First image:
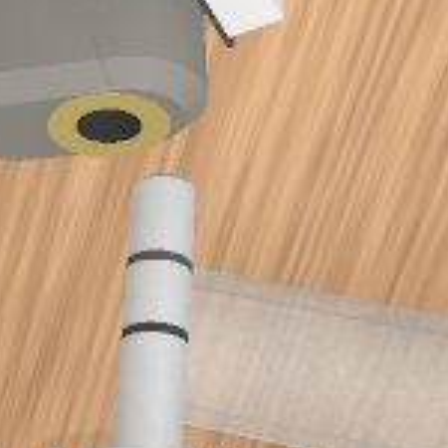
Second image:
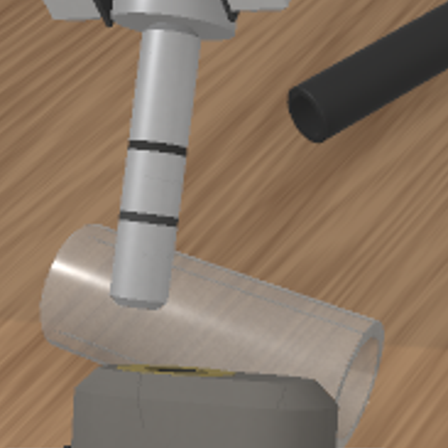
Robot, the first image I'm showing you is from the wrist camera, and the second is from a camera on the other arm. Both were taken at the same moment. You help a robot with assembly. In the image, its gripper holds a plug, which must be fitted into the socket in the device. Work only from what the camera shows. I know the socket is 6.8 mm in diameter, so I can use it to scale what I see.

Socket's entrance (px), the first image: (109, 126)
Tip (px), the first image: (164, 183)
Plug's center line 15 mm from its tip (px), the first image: (156, 320)
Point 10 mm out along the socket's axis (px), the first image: (109, 213)
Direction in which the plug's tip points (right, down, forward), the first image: [0.07, -0.89, 0.44]
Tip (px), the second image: (137, 307)
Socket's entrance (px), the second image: (176, 370)
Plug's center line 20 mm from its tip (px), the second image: (161, 121)
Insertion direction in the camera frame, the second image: [-0.06, 1.00, 0.00]
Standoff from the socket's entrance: 6 mm
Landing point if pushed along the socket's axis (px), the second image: (134, 366)
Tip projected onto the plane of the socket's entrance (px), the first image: (163, 129)

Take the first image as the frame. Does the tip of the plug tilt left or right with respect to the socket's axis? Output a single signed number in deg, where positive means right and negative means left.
4.7

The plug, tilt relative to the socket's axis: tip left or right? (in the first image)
Right

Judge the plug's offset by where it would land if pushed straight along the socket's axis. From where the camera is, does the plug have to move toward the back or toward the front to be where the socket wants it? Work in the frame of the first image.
front
